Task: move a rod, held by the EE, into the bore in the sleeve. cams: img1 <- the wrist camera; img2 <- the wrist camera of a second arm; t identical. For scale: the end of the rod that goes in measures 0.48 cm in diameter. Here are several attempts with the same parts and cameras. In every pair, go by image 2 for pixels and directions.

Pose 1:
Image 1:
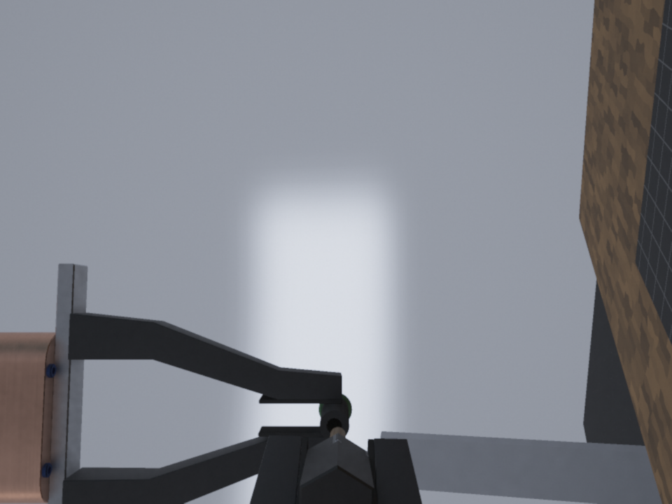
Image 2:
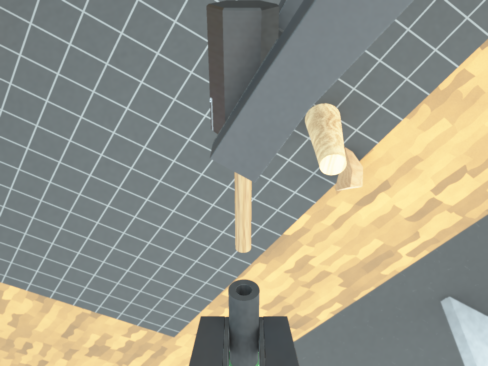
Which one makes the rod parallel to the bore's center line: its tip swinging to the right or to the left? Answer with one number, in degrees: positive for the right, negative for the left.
0
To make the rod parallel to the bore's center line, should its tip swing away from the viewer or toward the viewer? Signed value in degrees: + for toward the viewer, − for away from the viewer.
0
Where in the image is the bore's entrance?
(243, 289)

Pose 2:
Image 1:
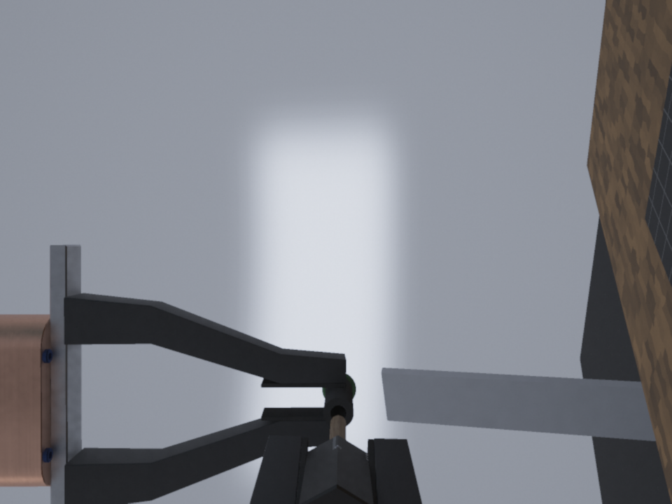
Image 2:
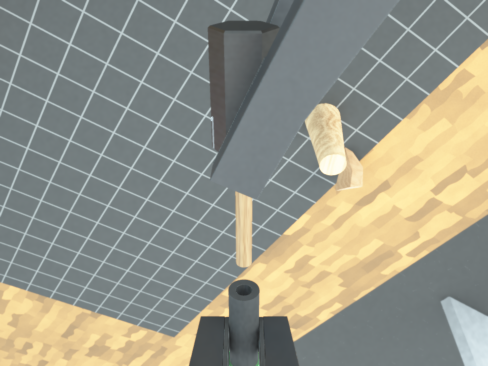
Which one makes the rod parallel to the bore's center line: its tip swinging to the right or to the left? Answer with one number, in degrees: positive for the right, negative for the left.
0
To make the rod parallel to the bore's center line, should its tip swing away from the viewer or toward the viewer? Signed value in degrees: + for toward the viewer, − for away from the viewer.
0
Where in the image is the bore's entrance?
(243, 289)

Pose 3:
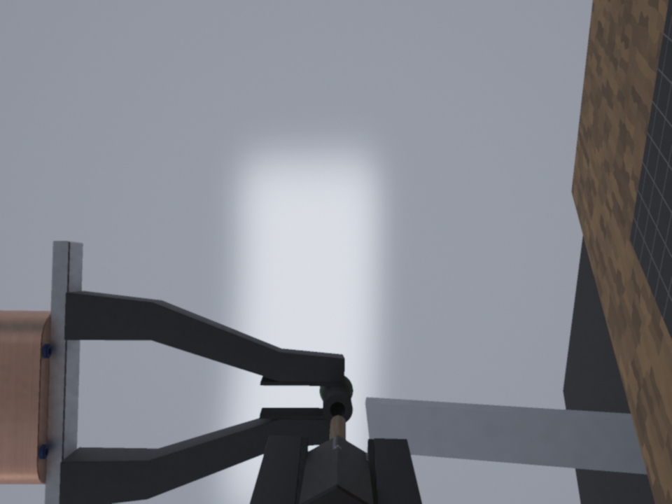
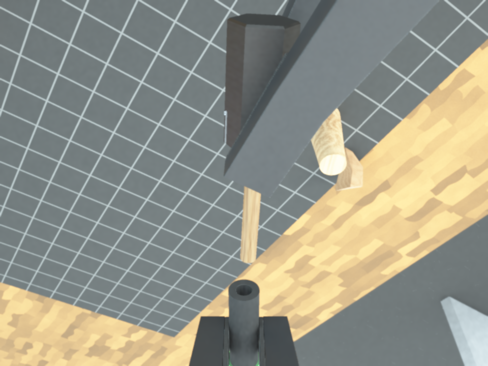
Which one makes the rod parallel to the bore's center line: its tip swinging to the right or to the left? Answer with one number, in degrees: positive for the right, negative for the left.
+3
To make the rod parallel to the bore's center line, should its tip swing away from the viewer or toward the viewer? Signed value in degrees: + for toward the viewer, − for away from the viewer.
+1
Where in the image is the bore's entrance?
(243, 289)
